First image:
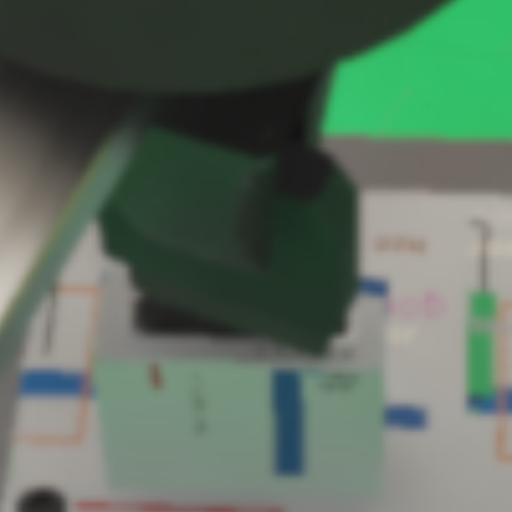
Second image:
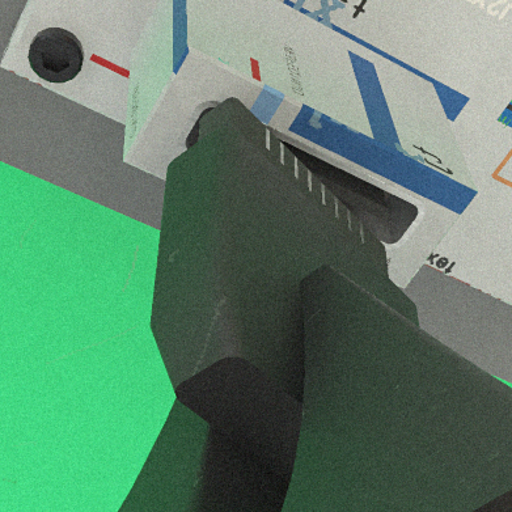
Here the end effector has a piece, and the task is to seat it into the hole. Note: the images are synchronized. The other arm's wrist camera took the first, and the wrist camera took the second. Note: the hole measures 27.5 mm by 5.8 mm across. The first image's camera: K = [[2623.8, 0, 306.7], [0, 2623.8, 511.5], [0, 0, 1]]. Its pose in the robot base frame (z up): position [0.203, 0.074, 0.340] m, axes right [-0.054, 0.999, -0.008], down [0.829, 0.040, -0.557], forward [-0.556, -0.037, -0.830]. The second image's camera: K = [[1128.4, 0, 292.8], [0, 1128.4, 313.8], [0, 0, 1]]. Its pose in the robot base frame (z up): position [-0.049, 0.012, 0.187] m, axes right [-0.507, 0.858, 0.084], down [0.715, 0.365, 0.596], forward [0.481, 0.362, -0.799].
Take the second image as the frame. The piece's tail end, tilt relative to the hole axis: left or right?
left
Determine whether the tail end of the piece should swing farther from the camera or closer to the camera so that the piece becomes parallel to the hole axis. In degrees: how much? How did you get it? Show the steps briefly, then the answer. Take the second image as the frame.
If it were straight, the piece would be seen about 31° from end-on
It's seen about 37° from end-on
Its tail end leans 37 - 31 = 6° farther from the camera, so its leading end points closer to the camera
So: closer, 6°
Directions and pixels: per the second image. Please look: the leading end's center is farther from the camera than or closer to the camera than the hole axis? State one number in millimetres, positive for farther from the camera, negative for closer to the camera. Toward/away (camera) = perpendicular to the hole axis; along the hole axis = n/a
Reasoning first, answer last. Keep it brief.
The second image: leading end at (297, 187), hole at (305, 178)
The first image: leading end at (232, 309), hole at (241, 317)
Let g be the gap along the axis, d the offset away from the second image's camera, and s the offset to the right in the second image
s ≈ -1.0 mm
In the second image it looks 0.7 mm out along the axis: 0.51 g + 0.86 d + 0.01 s = 0.7
In the first image it looks 1.0 mm out along the axis: 0.62 g - 0.65 d + 0.44 s = 1.0
Solving: g = 2.0 mm, d = -0.3 mm
So: -0.3
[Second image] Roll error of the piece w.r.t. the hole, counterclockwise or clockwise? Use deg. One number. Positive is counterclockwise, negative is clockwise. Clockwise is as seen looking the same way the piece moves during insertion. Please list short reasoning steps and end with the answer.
Across its leading end, its midline runs from (279, 199) to (315, 175)
Matched to the hole, that would run from (285, 203) to (309, 170)
So it's rolled about 20° clockwise
So: -20
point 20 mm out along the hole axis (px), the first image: (236, 214)
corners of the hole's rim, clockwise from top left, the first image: (134, 295), (351, 303), (349, 339), (130, 331)
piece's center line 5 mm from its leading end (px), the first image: (231, 289)
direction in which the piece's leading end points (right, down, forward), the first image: [0.01, 0.44, 0.90]
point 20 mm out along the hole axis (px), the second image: (324, 283)
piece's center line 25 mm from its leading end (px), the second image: (302, 352)
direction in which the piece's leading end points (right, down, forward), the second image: [-0.02, -0.69, 0.72]
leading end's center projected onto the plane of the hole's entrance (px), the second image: (295, 178)
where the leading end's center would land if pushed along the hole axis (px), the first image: (233, 319)
